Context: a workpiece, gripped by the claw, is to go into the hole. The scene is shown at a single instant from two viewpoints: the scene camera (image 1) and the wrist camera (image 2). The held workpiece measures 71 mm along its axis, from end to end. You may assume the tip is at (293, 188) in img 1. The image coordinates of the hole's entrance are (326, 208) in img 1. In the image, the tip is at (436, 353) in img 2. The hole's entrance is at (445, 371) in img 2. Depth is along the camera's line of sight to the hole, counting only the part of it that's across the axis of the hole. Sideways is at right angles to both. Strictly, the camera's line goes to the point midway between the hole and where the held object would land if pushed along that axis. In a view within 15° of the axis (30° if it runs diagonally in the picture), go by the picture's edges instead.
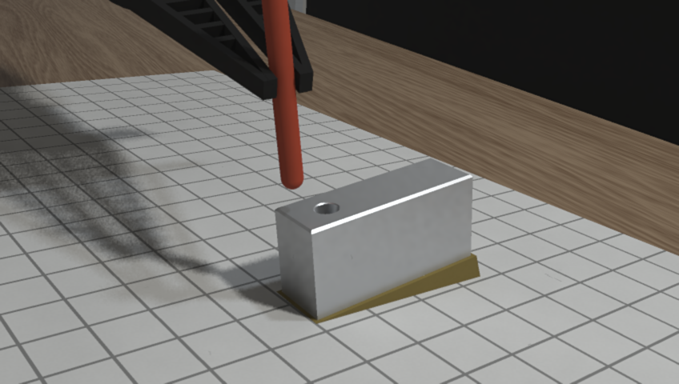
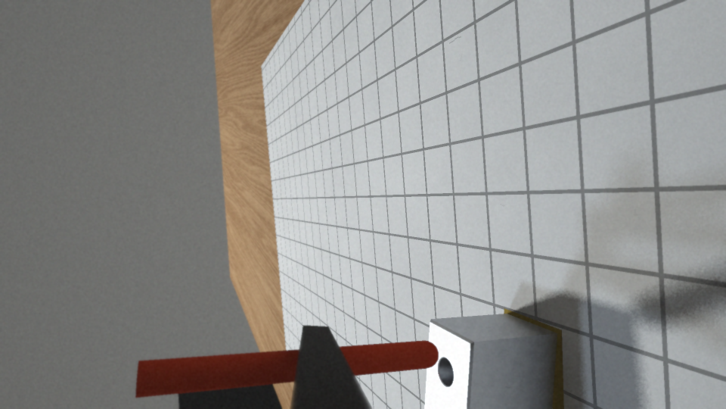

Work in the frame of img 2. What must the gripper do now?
Shift the workpiece 5.0 mm down in the image and 8.3 mm farther from the camera. Then guide it straight in.
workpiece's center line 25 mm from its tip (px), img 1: (285, 109)
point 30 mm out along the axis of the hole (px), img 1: (321, 114)
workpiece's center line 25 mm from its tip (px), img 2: (349, 360)
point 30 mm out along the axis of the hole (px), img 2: (346, 384)
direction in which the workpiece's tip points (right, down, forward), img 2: [0.91, 0.06, 0.40]
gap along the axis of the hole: 7.1 mm
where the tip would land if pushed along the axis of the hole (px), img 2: (459, 350)
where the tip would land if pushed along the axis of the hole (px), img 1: (294, 209)
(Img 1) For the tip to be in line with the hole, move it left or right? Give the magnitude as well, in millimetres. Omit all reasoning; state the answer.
9.7 mm right
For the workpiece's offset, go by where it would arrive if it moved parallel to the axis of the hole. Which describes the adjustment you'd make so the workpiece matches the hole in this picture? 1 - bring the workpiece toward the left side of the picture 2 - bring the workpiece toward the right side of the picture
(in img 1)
2
